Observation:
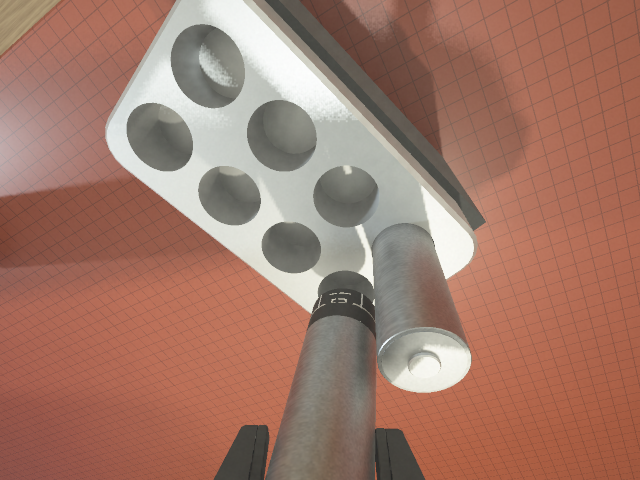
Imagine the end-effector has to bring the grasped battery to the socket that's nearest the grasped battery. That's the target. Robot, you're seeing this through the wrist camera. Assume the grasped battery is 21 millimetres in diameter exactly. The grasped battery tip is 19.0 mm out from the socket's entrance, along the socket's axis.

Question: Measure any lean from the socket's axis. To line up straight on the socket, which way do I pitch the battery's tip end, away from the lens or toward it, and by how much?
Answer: Toward the lens, 3.4°

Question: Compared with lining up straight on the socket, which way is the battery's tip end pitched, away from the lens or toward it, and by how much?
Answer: Away from the lens, 3.4°

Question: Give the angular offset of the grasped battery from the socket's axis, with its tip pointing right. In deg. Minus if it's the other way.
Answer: 2.9

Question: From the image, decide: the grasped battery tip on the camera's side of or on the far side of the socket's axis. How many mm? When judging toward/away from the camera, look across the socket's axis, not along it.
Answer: 6.3 mm to the camera's side

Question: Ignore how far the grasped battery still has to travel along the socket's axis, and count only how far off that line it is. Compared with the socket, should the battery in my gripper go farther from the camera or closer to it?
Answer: It should go farther from the camera.

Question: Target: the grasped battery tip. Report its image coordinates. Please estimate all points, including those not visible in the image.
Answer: [344, 314]

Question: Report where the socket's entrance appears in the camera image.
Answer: [345, 294]

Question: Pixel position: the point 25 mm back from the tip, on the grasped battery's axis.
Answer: [336, 373]

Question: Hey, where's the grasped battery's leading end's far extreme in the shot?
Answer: [342, 339]

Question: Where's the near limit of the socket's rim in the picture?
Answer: [347, 270]

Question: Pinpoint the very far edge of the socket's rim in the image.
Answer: [344, 316]

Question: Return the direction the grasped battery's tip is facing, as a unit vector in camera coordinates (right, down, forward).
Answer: [0.15, -0.43, 0.89]

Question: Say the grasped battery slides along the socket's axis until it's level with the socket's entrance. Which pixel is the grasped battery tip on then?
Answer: [346, 280]

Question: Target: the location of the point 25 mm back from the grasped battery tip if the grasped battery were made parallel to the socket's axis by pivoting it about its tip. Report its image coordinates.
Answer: [340, 378]

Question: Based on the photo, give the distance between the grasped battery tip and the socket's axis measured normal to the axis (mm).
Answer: 6.3
